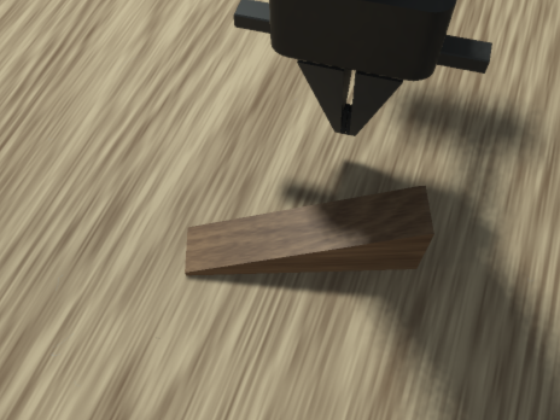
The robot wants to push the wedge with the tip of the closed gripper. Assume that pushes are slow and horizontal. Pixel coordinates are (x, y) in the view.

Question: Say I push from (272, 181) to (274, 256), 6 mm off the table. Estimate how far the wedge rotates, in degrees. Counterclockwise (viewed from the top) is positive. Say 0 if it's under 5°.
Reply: 28
